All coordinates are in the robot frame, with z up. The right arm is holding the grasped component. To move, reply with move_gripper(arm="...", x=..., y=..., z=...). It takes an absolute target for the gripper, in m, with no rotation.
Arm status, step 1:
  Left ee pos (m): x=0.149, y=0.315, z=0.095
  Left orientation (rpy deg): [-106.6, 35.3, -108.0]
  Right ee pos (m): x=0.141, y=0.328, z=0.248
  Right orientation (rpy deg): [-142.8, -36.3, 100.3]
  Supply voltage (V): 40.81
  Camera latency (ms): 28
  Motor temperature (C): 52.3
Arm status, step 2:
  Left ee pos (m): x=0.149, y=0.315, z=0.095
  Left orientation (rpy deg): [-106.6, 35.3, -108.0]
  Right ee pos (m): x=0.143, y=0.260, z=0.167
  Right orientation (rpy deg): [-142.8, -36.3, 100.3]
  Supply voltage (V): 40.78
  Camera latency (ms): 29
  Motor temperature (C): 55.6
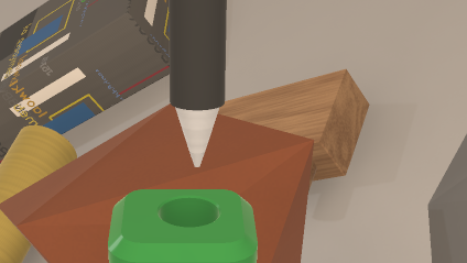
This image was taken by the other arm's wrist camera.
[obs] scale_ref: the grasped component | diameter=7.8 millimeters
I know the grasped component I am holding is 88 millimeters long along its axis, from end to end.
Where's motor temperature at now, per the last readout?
55.6 C
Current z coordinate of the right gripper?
0.167
